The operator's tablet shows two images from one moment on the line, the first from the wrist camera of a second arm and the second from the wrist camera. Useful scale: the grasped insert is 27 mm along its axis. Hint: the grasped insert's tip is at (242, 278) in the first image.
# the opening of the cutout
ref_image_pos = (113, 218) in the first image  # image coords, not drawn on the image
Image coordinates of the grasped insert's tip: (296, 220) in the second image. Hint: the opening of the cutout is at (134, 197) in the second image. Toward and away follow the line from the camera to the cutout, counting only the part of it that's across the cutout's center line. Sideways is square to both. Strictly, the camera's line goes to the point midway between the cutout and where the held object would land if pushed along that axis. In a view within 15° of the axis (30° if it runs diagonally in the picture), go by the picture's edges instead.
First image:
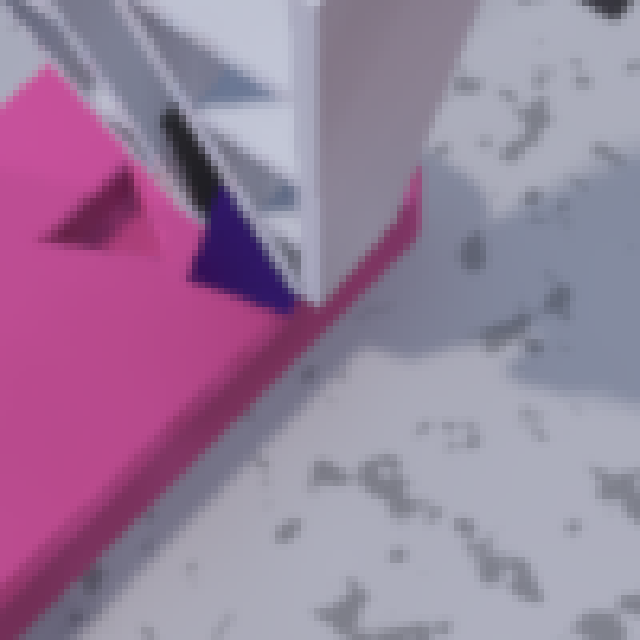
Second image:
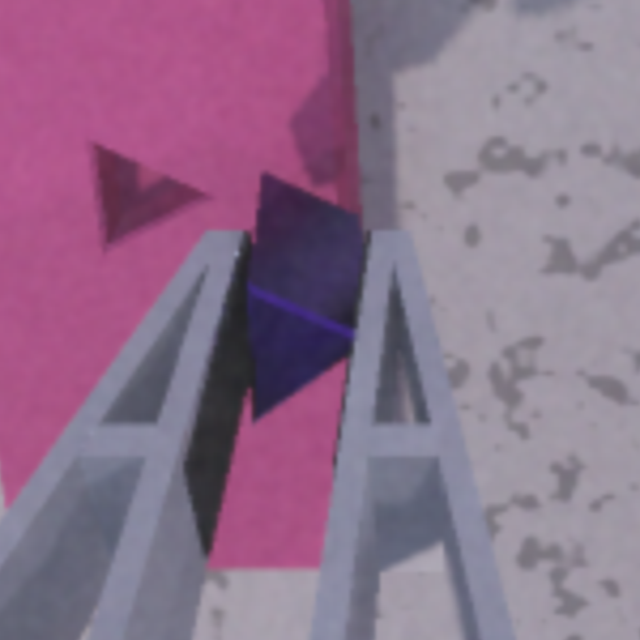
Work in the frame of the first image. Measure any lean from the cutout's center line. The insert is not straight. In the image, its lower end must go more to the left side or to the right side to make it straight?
right
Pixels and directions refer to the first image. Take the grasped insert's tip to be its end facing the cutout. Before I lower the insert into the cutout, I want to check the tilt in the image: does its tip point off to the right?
No
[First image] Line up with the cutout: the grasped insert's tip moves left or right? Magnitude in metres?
0.0134 m left
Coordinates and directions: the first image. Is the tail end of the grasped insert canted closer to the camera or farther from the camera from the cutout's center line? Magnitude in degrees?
3° farther
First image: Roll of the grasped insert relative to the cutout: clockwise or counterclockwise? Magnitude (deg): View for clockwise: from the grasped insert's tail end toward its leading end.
0°
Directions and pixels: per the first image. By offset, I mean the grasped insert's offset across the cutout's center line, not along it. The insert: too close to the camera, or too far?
Too close
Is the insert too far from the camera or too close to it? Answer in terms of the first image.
Too close to the camera, by 14.7 mm.
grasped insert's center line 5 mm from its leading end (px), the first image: (254, 249)
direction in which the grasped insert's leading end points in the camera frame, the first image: [-0.32, 0.51, 0.80]
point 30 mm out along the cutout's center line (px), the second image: (22, 428)
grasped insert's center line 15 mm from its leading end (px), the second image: (293, 284)
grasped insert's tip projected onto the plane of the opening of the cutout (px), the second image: (304, 190)
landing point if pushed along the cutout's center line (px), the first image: (245, 303)
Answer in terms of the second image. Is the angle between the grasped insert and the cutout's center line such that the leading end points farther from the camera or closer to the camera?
farther
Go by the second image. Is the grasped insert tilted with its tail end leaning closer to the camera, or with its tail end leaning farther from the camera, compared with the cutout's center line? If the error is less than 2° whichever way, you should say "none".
closer
